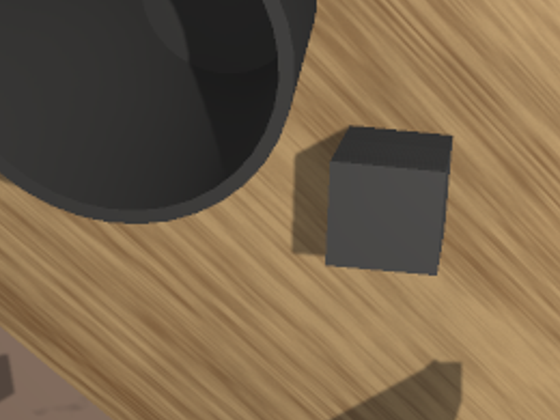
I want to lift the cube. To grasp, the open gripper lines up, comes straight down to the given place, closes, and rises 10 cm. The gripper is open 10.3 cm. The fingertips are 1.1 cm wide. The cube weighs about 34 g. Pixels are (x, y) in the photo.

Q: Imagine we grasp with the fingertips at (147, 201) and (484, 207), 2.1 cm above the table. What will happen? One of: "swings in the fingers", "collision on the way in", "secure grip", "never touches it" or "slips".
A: secure grip
